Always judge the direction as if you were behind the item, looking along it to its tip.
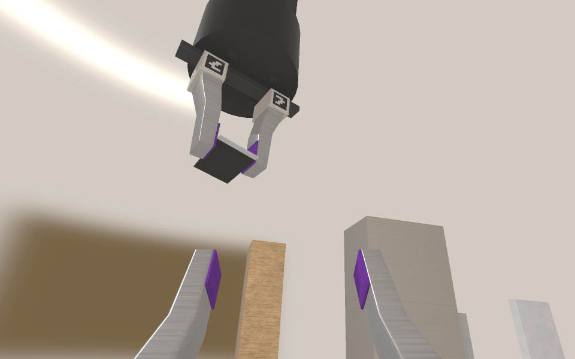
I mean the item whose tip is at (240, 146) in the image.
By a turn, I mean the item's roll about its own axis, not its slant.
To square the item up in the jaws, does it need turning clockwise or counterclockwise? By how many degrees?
Clockwise, 9°
